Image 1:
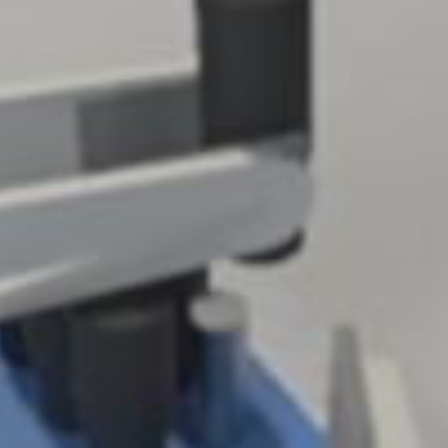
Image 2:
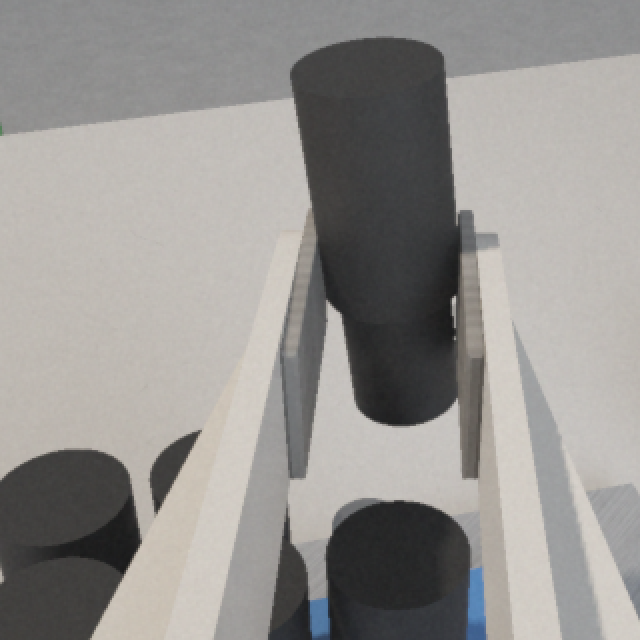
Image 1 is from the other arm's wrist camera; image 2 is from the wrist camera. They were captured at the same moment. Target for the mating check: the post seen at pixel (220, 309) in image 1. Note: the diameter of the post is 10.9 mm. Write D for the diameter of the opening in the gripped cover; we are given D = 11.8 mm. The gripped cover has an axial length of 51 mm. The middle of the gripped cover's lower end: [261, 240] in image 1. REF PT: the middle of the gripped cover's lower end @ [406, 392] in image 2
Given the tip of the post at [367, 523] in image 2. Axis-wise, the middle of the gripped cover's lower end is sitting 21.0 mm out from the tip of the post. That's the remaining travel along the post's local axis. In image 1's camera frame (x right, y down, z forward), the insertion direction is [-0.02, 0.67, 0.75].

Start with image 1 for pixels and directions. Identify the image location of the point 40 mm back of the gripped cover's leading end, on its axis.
[254, 38]
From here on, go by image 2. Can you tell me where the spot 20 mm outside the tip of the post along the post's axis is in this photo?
[365, 421]
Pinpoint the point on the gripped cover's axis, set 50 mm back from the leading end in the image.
[368, 73]
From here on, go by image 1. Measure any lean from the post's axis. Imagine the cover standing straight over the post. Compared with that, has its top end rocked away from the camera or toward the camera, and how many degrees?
Away from the camera, 5 degrees.
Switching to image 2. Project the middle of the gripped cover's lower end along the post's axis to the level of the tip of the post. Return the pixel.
[406, 498]
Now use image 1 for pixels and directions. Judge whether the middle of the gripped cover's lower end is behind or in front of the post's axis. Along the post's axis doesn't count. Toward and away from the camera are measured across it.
In front
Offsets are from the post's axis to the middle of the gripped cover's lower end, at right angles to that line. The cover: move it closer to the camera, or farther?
Farther
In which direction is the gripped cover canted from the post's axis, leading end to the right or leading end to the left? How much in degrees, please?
Right, 3°
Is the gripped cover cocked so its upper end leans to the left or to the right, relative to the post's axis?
Left
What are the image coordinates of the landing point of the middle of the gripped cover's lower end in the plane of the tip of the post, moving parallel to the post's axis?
[257, 324]
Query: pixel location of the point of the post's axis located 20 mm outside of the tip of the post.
[221, 229]
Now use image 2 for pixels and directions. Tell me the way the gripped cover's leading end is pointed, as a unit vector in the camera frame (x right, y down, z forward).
[0.07, 0.84, 0.54]
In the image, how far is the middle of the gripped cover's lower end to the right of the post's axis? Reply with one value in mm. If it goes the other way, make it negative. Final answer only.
6.0
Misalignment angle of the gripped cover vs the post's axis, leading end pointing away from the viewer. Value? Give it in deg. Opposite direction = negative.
1
